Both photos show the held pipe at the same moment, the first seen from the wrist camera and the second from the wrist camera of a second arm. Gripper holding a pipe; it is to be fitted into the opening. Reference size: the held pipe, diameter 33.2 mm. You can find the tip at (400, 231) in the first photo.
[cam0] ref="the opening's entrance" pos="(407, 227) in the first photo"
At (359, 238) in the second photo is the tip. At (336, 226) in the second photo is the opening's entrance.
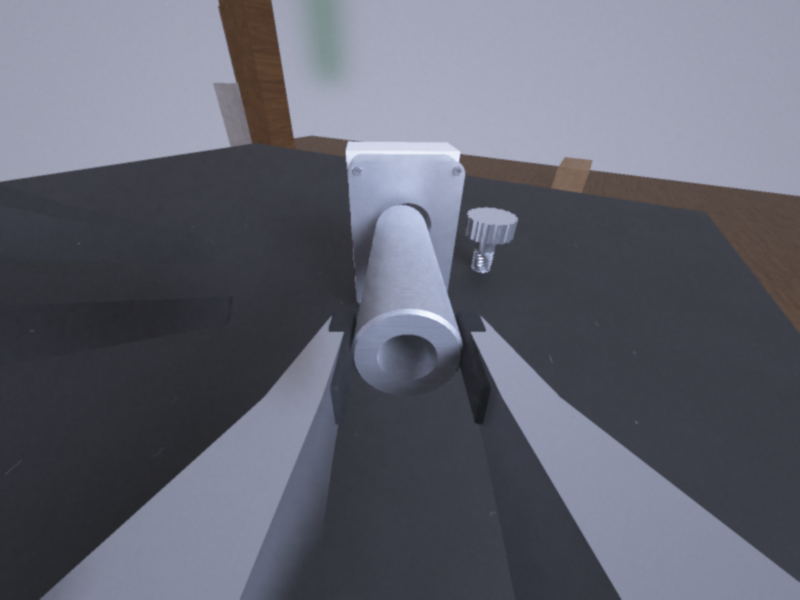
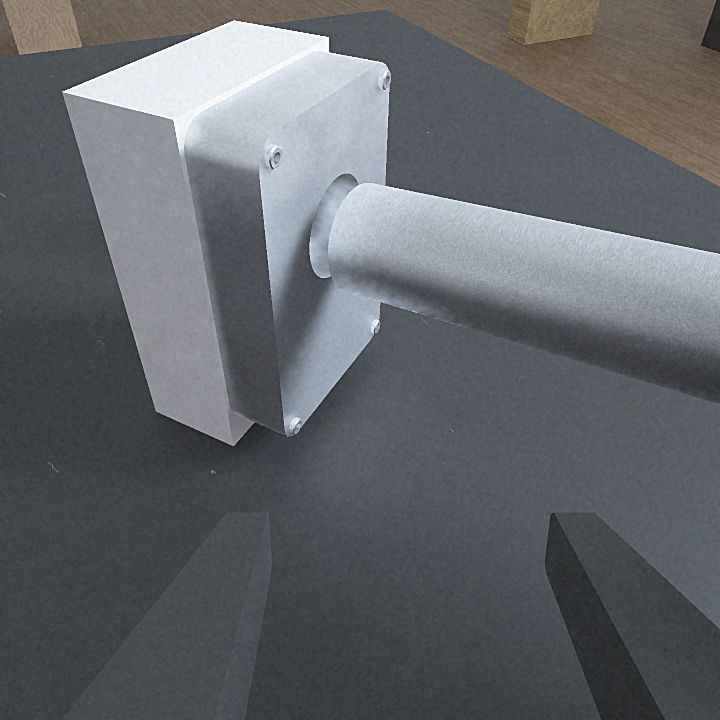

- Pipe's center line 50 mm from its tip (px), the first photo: (402, 261)
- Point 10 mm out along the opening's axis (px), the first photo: (409, 233)
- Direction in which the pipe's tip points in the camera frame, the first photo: [0.00, -0.51, 0.86]
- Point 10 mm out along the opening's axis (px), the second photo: (364, 235)
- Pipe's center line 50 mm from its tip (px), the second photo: (515, 277)
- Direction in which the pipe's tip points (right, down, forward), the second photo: [-0.83, -0.30, 0.46]
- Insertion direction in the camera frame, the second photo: [-0.89, -0.32, 0.34]
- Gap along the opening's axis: 11.2 mm
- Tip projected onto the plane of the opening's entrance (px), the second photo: (327, 229)
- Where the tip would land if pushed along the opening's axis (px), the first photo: (399, 224)

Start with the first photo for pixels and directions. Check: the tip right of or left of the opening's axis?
Left

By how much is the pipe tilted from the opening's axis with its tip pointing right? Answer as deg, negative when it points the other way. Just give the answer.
3

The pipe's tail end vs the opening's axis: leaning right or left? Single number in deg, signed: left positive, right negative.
3

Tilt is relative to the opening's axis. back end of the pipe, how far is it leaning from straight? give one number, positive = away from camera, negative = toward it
-7°

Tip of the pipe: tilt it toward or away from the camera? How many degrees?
Toward, 7°

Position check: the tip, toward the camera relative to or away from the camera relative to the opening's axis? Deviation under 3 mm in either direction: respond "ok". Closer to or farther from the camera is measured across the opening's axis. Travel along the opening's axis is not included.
Toward

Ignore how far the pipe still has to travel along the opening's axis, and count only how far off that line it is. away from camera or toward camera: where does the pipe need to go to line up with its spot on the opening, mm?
away from camera, 3.7 mm

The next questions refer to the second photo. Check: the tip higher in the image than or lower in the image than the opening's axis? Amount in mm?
Lower, 1.4 mm

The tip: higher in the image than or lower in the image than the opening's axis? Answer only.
Lower

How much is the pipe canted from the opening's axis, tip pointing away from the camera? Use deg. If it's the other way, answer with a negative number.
8
